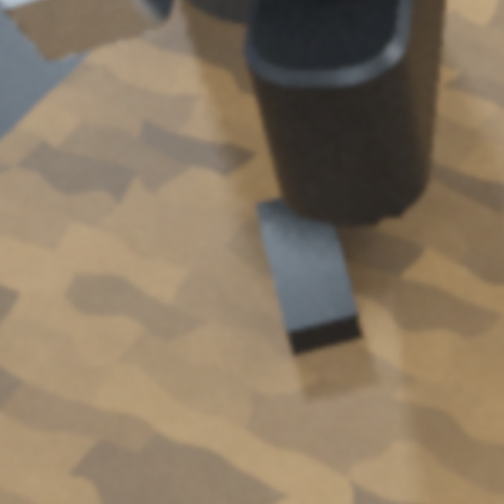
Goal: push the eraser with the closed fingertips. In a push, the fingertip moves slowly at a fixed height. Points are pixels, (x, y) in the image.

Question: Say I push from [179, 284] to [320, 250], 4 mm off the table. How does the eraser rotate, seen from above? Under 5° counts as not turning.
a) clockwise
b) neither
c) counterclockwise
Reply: a
